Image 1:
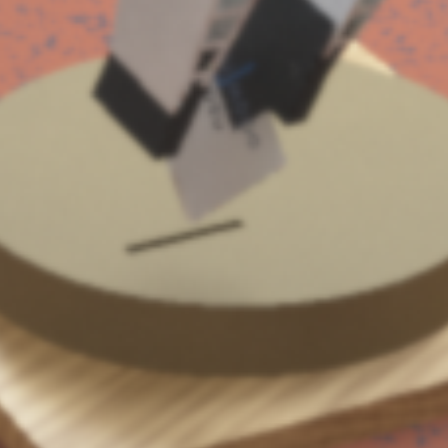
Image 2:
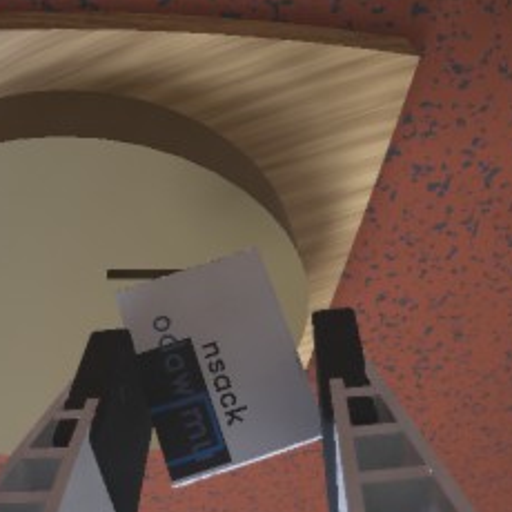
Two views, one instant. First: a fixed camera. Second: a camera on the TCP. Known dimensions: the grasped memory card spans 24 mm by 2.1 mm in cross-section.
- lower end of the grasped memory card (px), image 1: (238, 193)
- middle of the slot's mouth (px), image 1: (185, 236)
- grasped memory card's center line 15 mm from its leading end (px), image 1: (212, 119)
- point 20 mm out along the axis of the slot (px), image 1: (187, 142)
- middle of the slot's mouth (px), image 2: (169, 274)
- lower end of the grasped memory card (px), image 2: (186, 271)
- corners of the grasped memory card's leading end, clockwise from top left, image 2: (113, 291), (257, 246), (257, 251), (116, 296)
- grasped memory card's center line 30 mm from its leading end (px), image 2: (247, 449)
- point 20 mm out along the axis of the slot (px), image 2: (178, 353)
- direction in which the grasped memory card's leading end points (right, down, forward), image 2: [-0.33, -0.90, 0.29]
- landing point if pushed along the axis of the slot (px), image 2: (176, 197)
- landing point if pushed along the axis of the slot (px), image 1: (235, 282)
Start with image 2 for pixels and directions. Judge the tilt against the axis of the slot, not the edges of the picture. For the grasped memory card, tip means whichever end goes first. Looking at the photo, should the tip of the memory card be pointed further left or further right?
It should be pointed further right.
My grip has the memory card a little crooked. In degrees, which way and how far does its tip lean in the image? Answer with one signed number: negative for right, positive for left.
10.1°
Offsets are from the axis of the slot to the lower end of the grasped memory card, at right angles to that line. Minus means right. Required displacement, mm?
3.1 mm
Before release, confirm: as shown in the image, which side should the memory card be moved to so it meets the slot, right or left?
Left
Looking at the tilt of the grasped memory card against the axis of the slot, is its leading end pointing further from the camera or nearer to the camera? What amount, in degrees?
nearer, 19.5°
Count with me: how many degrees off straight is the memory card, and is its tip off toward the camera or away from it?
19.5 degrees, toward the camera.
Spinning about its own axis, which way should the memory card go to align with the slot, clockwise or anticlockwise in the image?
It should go clockwise.
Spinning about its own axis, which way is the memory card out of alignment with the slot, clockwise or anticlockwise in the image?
It's out anticlockwise.
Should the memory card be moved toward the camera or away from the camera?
away from the camera
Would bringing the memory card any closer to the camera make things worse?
Yes
